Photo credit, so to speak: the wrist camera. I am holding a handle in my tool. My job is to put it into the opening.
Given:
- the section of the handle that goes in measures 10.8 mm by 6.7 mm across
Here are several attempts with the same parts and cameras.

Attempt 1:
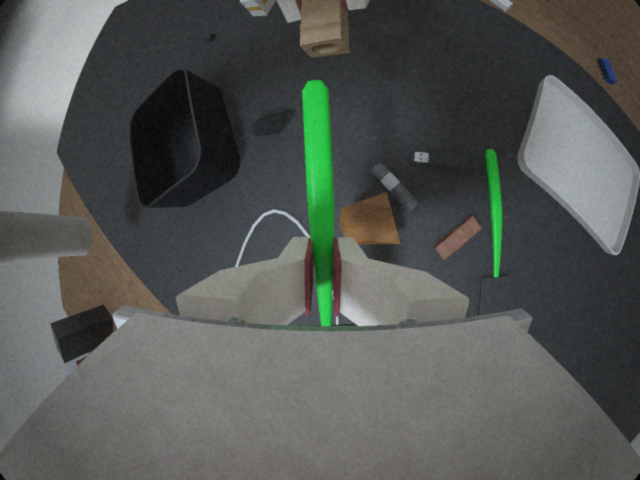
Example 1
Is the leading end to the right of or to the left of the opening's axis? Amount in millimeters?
Left, 4 mm
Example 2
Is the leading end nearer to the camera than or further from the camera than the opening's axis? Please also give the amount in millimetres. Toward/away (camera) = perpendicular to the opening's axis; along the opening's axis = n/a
Further, 1 mm
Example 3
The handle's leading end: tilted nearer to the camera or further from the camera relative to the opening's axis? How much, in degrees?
Further, 0.5 degrees
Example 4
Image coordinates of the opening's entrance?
(325, 48)
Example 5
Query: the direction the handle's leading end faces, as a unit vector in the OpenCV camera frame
[-0.05, -0.97, -0.25]

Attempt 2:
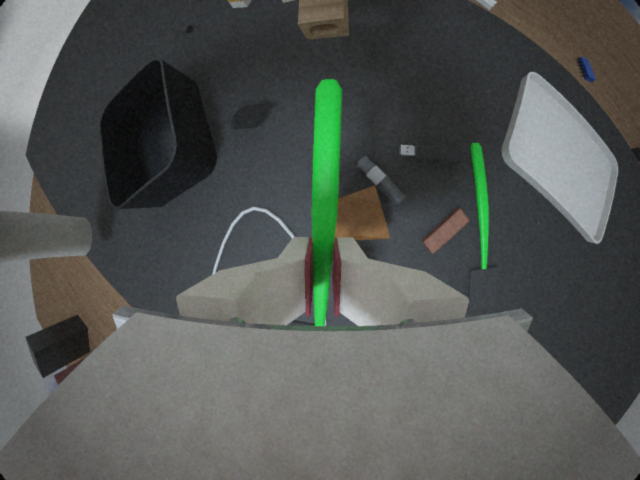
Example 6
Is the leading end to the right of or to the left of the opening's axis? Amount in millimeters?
Right, 2 mm
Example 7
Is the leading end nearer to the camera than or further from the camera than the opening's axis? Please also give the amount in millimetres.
Further, 8 mm
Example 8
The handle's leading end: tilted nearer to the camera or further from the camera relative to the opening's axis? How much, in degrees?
Nearer, 0.6 degrees
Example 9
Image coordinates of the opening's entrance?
(324, 29)
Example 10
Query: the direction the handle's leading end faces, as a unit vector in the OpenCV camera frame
[0.03, -0.96, -0.27]

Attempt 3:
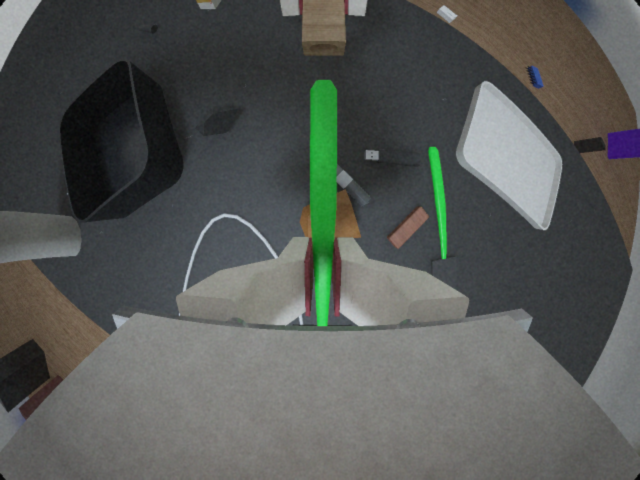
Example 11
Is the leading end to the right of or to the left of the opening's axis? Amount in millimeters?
0 mm
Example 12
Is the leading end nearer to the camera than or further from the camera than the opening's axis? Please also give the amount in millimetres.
Nearer, 1 mm
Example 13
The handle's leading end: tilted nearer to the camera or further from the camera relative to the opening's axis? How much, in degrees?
0.0 degrees
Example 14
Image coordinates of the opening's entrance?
(323, 48)
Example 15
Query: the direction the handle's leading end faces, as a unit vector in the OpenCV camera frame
[0.00, -0.97, -0.26]

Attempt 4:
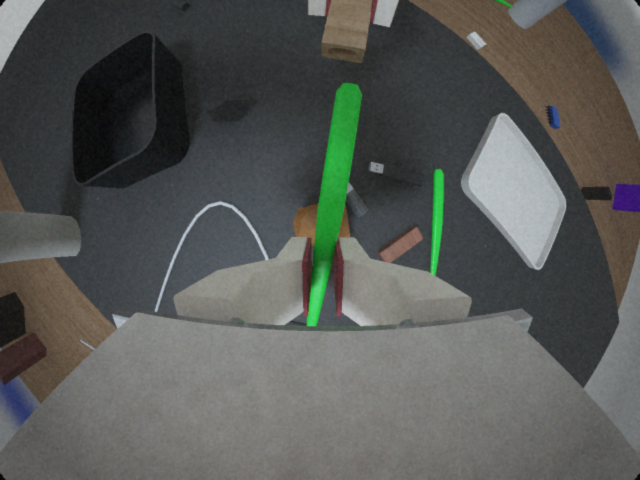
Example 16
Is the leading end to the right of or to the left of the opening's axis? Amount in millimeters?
Right, 6 mm
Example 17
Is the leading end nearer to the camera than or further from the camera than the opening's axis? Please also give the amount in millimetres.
Further, 2 mm
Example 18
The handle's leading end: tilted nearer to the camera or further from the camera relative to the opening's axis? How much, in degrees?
Further, 0.3 degrees
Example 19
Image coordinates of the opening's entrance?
(342, 53)
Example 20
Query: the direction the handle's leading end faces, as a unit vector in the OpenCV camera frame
[0.15, -0.96, -0.24]

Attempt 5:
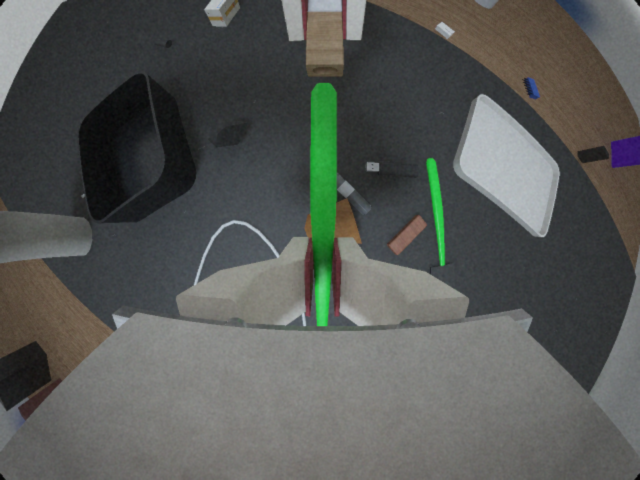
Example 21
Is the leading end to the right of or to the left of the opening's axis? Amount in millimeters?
0 mm
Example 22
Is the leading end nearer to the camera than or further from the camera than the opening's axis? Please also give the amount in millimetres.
Nearer, 14 mm
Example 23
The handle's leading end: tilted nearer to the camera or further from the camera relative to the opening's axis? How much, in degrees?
0.0 degrees
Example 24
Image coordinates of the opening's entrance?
(324, 70)
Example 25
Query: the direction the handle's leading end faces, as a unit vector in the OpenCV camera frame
[0.01, -0.98, -0.21]

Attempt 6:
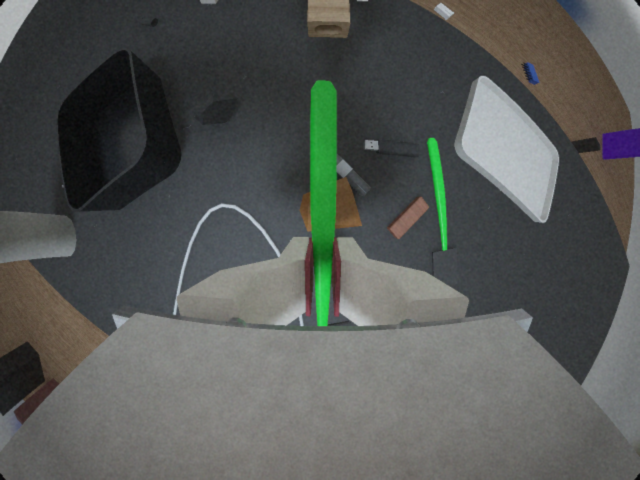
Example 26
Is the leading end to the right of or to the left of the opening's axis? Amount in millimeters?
Left, 2 mm
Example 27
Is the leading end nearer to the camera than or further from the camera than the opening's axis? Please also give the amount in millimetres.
Further, 1 mm
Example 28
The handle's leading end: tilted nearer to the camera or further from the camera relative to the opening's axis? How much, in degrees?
0.0 degrees
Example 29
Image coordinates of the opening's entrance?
(328, 29)
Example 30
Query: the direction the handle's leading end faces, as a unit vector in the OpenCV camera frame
[0.00, -0.97, -0.25]

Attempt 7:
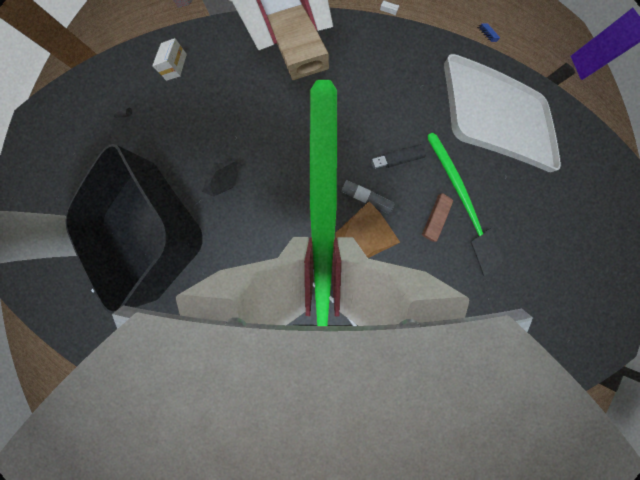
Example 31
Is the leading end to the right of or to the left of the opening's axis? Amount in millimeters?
Right, 3 mm
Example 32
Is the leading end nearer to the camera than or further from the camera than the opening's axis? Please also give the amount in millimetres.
Nearer, 4 mm
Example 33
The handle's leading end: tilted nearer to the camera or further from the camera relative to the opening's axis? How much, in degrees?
Nearer, 4.9 degrees
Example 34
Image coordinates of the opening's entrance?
(309, 67)
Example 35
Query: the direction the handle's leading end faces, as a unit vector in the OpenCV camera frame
[0.00, -0.97, -0.26]

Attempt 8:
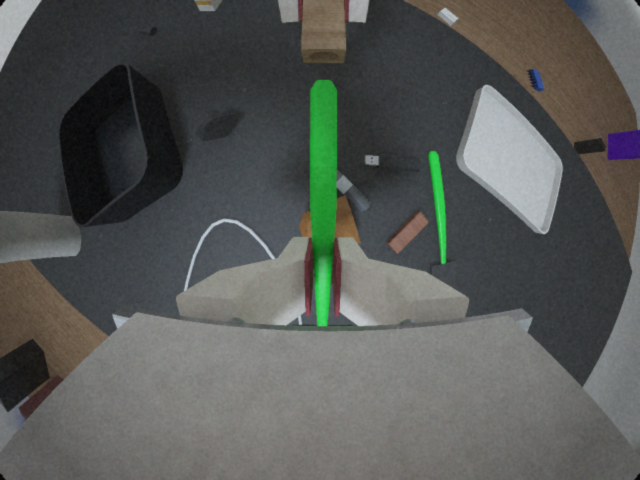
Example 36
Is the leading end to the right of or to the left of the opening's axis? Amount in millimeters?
0 mm
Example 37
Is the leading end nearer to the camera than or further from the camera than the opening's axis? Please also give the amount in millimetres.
0 mm
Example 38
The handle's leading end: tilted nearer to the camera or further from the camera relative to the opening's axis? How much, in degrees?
0.0 degrees
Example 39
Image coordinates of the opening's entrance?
(323, 56)
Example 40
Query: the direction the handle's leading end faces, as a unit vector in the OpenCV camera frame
[0.00, -0.97, -0.26]
